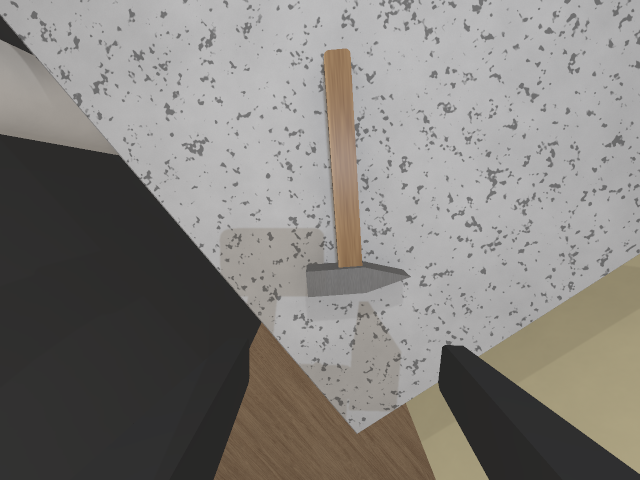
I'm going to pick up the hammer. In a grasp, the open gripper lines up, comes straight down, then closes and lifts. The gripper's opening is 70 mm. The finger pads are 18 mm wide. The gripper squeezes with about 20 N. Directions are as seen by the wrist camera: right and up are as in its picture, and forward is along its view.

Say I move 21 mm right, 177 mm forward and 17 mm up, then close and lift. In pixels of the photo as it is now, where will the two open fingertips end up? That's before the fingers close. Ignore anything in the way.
[315, 266] and [384, 268]

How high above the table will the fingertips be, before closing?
-2 mm

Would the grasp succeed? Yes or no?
No

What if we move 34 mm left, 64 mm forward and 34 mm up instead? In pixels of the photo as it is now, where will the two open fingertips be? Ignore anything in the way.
[219, 256] and [336, 260]

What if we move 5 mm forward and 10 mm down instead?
[252, 378] and [434, 384]

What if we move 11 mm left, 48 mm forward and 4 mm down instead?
[251, 326] and [380, 330]

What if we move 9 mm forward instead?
[255, 348] and [429, 354]
